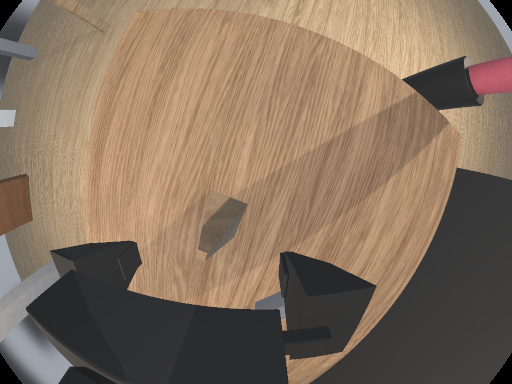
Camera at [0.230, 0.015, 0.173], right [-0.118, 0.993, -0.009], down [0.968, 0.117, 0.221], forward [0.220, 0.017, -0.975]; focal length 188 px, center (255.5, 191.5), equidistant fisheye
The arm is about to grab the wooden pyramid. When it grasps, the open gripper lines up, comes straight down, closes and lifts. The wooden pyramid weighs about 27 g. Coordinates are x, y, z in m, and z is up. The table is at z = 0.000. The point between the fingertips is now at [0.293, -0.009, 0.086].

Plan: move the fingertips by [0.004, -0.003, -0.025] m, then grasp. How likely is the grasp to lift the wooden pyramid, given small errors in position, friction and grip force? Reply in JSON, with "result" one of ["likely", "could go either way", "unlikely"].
{"result": "likely"}

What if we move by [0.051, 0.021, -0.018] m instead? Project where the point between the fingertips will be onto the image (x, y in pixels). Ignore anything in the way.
[236, 304]

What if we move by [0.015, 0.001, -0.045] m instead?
[218, 246]

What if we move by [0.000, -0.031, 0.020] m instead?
[138, 269]

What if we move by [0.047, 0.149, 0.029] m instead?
[402, 333]

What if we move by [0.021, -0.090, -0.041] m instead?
[124, 234]

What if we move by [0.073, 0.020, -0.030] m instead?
[234, 310]

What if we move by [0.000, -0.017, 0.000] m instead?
[175, 255]

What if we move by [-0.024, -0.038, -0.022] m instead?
[159, 201]
